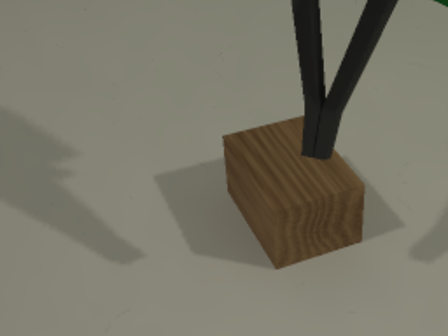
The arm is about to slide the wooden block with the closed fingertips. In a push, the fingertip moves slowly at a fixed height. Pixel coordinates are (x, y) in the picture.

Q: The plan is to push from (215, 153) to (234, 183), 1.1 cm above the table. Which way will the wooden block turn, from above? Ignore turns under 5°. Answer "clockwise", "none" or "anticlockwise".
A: anticlockwise
